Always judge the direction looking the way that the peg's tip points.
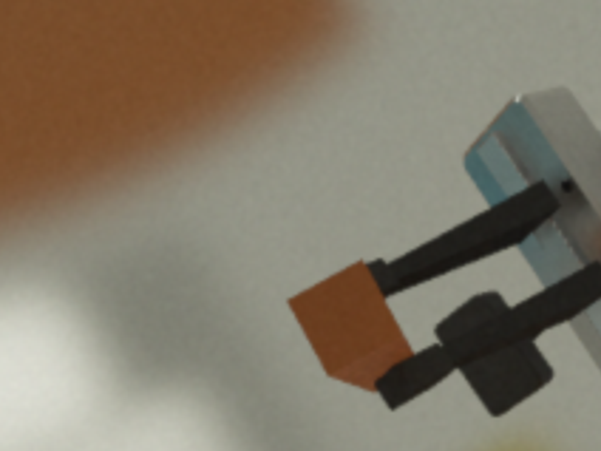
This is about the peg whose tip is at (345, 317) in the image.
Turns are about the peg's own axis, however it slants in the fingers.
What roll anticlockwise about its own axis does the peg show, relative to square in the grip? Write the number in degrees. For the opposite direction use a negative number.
5
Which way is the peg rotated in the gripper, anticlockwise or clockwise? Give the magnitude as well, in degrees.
anticlockwise, 5°
